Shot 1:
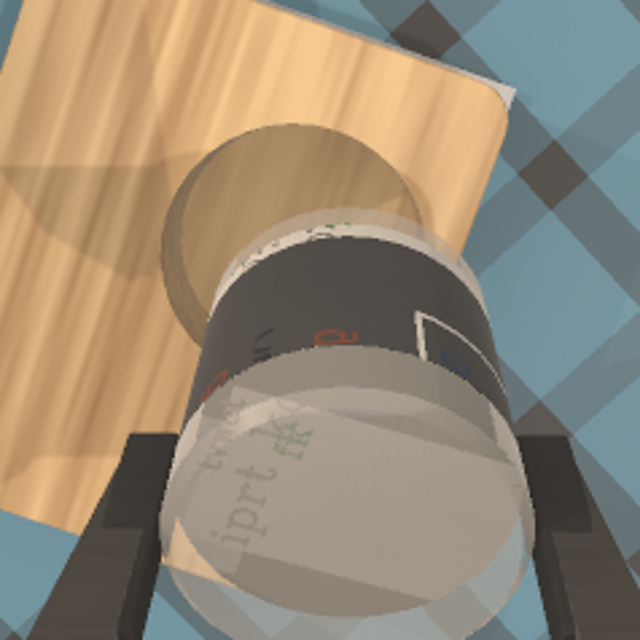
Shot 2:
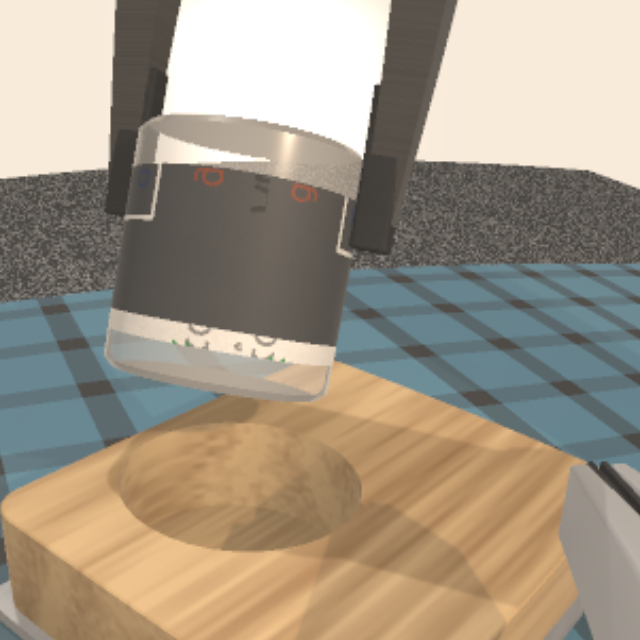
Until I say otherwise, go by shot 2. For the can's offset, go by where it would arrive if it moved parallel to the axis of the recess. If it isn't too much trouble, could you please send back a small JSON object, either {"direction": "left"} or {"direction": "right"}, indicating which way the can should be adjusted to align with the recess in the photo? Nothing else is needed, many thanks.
{"direction": "right"}
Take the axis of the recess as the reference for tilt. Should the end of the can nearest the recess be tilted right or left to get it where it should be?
right
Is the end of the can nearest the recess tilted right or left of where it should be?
left
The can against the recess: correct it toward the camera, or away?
toward the camera
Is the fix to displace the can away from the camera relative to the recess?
No
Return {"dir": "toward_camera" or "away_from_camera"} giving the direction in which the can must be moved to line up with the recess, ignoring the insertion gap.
{"dir": "toward_camera"}
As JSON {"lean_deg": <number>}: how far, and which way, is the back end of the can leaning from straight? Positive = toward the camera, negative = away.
{"lean_deg": -18}
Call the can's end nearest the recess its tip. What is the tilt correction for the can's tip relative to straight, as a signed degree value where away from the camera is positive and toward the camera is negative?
+18°
